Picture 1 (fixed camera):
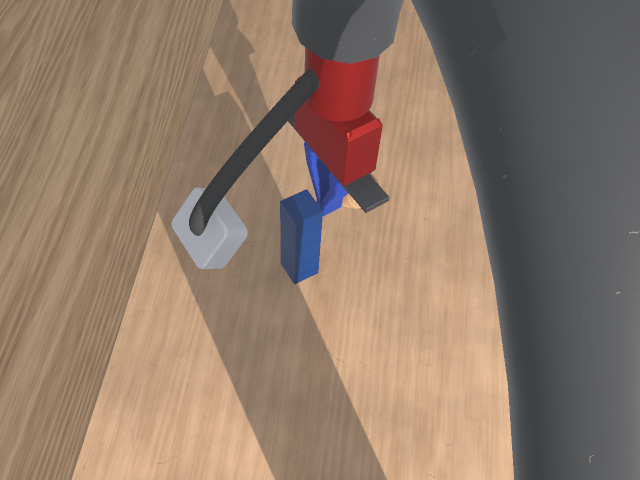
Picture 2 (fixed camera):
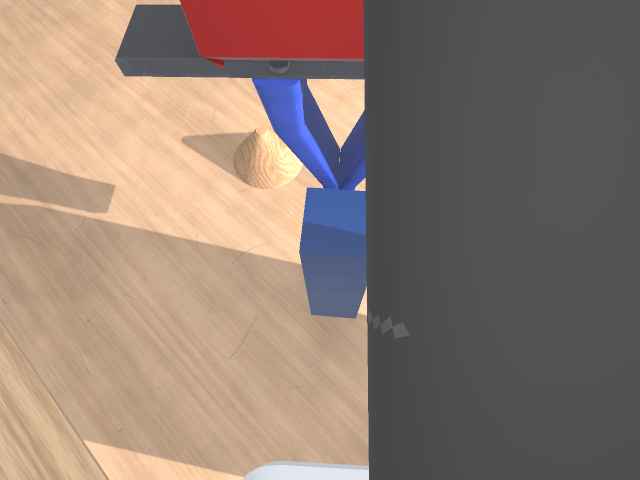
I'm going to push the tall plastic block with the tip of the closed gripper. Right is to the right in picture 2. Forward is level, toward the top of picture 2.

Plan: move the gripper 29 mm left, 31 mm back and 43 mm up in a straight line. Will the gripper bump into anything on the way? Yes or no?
Yes
